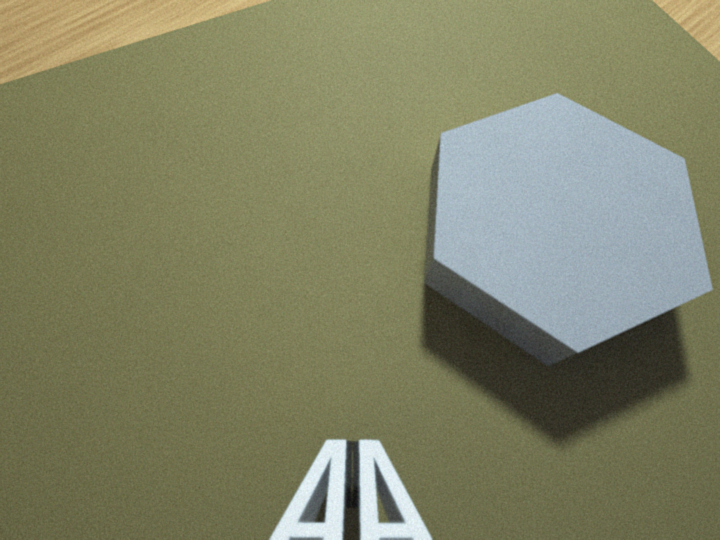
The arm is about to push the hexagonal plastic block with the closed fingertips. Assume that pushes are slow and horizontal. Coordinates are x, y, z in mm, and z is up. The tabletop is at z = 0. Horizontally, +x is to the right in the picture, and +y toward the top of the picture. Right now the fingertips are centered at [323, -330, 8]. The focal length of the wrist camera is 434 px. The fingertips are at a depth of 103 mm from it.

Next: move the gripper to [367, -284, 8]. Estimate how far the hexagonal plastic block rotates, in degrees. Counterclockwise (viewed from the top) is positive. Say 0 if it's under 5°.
0

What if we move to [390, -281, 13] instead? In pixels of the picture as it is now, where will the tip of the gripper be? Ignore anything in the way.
[598, 256]

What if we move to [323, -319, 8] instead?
[354, 400]
